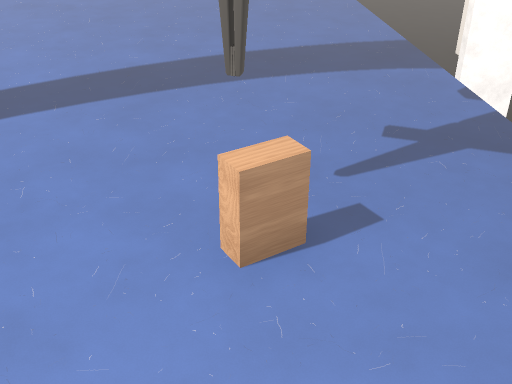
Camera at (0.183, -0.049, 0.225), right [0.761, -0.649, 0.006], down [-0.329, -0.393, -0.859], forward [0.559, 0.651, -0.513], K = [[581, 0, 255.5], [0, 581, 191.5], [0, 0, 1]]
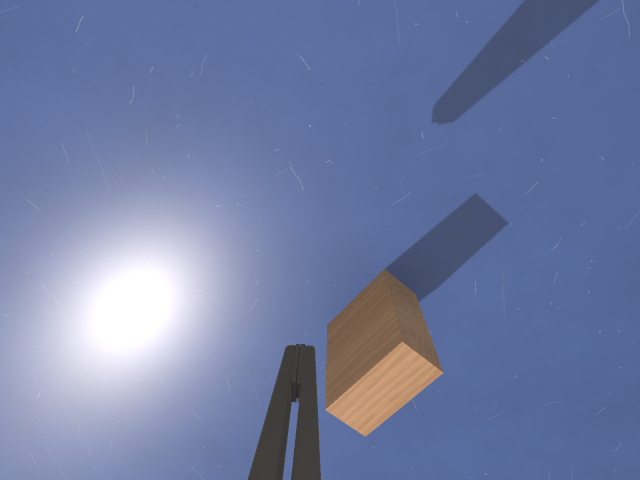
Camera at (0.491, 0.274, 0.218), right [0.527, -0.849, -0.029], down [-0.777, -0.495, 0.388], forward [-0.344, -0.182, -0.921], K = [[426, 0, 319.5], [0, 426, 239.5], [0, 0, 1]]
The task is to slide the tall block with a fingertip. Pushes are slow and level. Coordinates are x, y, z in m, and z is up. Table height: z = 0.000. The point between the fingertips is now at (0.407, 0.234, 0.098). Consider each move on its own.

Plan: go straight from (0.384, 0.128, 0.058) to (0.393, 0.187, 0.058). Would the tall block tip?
Yes.

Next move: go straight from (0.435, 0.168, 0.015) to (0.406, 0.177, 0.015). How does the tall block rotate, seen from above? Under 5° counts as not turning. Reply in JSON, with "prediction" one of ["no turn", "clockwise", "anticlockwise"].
{"prediction": "no turn"}

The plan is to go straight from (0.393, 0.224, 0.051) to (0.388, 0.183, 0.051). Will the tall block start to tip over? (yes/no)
yes

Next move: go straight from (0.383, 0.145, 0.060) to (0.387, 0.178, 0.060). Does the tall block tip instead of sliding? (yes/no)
yes

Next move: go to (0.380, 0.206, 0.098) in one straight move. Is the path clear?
Yes.

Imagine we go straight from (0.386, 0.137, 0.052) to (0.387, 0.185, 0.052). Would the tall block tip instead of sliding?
Yes.

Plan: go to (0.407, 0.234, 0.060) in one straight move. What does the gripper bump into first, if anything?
Nothing
